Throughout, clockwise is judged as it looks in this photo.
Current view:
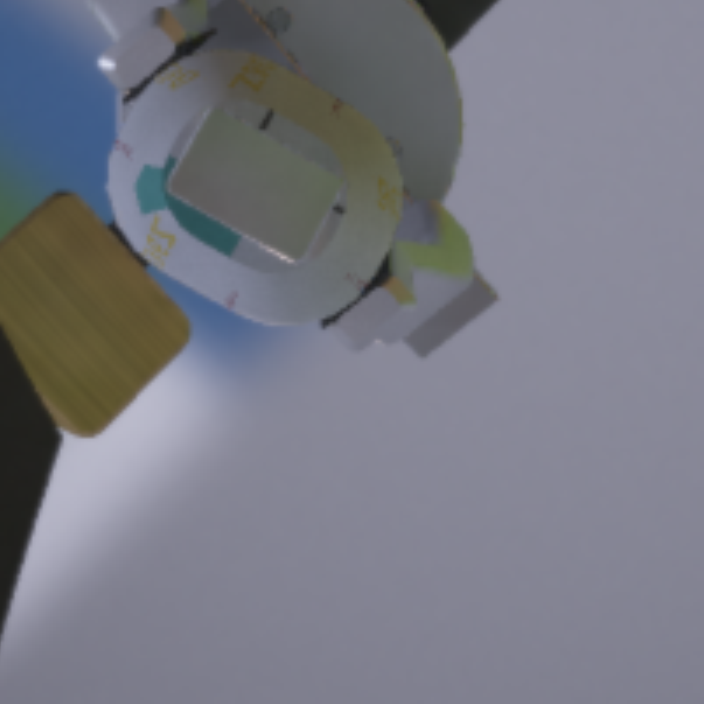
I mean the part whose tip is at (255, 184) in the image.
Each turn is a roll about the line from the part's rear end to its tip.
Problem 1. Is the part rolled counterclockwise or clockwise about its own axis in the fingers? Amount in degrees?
Counterclockwise, 19°

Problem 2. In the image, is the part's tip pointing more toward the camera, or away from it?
Toward
